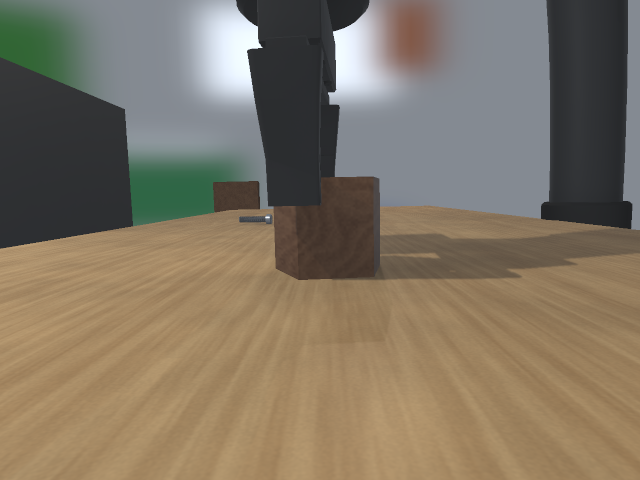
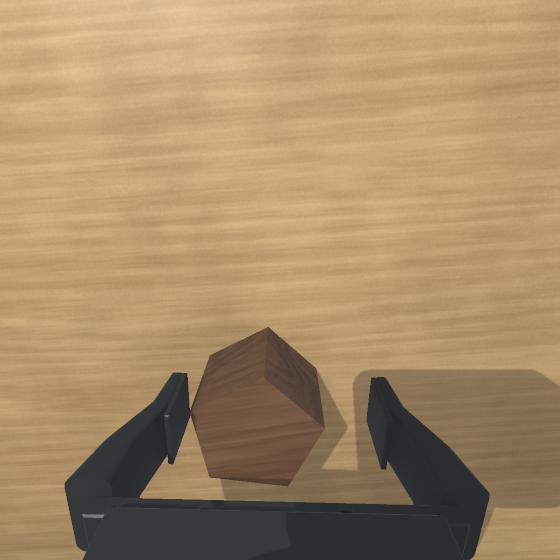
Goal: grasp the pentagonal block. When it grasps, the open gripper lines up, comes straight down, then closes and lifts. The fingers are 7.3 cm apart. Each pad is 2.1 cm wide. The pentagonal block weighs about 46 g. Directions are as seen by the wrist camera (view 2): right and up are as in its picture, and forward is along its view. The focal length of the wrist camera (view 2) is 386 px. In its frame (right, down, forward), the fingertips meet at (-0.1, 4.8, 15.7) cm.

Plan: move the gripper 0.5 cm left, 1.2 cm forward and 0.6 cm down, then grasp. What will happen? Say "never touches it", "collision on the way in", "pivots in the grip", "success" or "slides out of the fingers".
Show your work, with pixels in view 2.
Open fingertips: (183, 399) and (349, 403)
Their height above the table: 2.2 cm
Way in: clear.
The fingers overlap it by 2.1 cm from their tips.
Width at the pads: 5.1 cm
Once gripped, the pads press on it about 5° from head-on.
Weight: about 46 g
Center of mass: (258, 403), 0.2 cm horizontally from the middle of where it's gripped
The pads can hold that.
Answer: success
